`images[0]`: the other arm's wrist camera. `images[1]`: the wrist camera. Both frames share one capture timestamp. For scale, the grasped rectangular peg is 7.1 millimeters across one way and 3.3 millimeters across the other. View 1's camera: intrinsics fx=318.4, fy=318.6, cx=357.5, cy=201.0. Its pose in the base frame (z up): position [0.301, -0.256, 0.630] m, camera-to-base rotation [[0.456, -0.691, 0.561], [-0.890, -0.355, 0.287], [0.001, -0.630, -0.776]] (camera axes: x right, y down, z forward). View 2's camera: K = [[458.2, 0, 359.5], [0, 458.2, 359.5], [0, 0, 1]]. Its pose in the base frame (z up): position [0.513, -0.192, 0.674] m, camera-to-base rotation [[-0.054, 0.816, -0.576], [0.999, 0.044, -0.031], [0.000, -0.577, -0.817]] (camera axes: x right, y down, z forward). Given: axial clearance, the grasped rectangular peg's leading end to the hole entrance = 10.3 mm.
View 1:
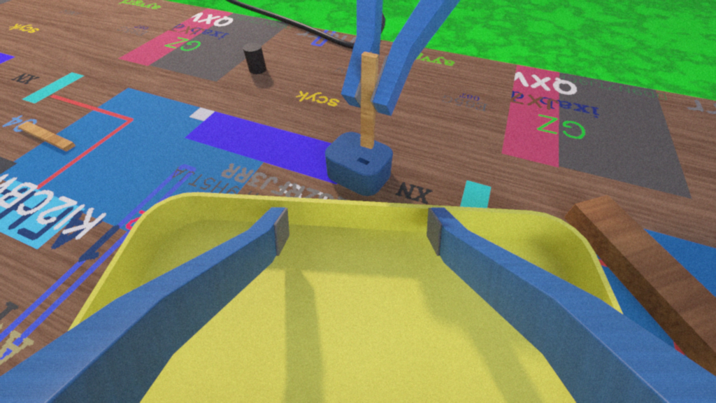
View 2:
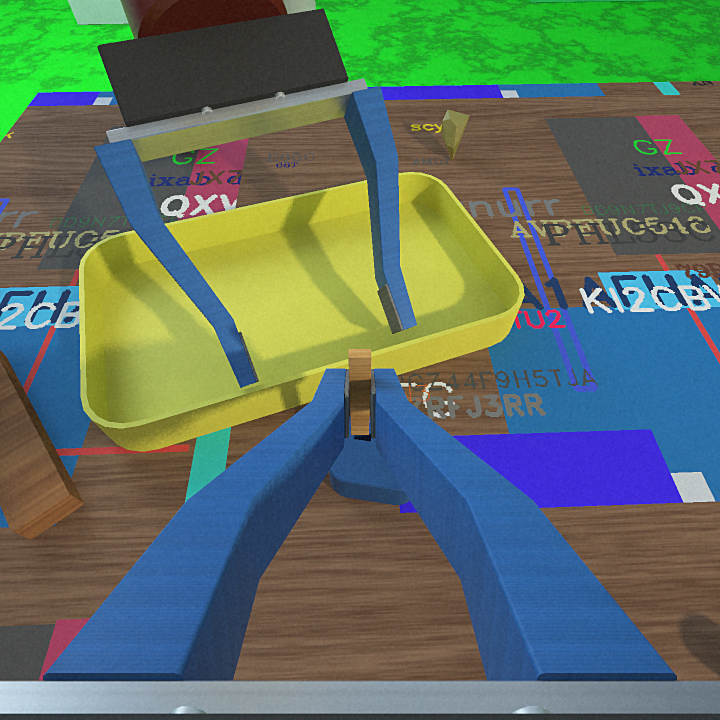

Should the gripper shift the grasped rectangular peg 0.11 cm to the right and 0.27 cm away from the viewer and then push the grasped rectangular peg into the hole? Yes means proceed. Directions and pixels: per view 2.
No. Roll the grasped rectangular peg 9 degrees clockwise, as seen from its back end. Then make that move, and slide it straight in.
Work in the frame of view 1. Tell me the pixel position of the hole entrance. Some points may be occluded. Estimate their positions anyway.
[363, 161]
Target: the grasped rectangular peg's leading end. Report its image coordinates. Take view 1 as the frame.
[367, 145]
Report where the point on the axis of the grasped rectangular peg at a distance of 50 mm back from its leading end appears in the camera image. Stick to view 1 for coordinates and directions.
[369, 62]
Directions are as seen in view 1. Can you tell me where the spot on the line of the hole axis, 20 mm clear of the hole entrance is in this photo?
[363, 134]
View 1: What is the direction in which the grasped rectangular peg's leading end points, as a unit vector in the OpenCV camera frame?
[0.00, 0.63, 0.78]
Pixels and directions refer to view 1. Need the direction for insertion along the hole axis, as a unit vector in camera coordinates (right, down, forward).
[0.00, 0.63, 0.78]
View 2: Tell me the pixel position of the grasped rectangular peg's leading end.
[359, 431]
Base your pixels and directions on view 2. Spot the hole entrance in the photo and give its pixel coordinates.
[362, 436]
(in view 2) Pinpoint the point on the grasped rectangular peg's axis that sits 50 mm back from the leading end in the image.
[359, 360]
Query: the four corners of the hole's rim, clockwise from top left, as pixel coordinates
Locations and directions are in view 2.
[354, 431], [371, 433], [370, 441], [353, 439]
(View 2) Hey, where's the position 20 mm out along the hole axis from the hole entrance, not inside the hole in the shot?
[362, 413]
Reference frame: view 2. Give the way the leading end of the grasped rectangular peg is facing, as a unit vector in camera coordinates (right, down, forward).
[0.00, 0.58, 0.82]
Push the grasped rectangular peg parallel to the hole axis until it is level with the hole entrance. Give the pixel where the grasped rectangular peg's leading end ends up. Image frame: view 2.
[359, 442]
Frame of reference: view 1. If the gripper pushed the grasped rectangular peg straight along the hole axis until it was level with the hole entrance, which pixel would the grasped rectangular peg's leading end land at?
[366, 158]
